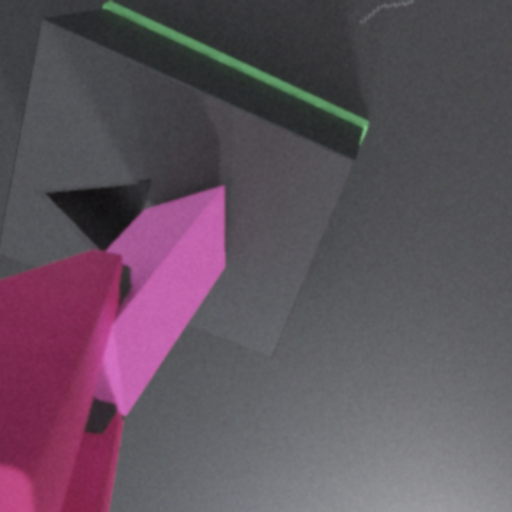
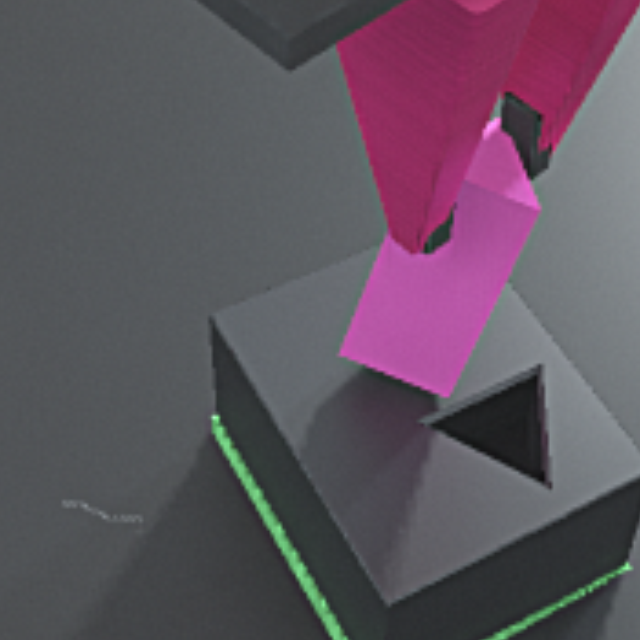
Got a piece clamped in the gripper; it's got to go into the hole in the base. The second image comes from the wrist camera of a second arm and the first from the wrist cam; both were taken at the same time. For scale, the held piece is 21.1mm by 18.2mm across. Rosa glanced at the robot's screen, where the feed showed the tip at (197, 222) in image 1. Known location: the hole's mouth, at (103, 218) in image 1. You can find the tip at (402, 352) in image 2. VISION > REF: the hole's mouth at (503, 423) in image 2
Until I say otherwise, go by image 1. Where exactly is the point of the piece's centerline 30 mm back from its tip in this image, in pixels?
(136, 299)

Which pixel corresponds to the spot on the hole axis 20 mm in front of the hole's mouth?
(65, 250)

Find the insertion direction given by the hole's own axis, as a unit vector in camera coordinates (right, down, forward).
[0.00, -0.48, 0.88]

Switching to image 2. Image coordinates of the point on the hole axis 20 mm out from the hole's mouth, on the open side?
(514, 356)

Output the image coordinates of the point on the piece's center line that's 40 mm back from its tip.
(468, 201)

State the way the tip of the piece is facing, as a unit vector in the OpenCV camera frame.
[-0.26, 0.67, 0.70]

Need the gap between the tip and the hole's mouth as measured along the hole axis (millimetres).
3 mm

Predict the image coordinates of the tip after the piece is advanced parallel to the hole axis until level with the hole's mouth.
(401, 362)

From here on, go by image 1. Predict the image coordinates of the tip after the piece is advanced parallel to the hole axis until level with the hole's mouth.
(201, 217)

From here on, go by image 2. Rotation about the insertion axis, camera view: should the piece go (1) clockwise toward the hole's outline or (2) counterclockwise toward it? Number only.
1

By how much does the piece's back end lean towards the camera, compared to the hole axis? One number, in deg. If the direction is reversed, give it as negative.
-5

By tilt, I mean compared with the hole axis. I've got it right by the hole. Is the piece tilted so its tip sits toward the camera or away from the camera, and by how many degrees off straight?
Tip toward the camera, 5°

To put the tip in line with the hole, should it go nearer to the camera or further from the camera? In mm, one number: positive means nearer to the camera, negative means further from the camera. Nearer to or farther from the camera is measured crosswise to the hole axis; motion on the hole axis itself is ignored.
10

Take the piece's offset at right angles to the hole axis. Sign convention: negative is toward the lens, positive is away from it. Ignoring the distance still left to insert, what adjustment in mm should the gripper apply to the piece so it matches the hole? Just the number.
-10

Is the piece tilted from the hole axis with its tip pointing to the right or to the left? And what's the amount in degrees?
left, 13°

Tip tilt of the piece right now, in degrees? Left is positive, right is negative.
+13°

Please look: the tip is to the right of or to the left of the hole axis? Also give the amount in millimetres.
left, 20 mm

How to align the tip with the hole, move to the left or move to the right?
right

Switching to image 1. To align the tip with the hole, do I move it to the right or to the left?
left
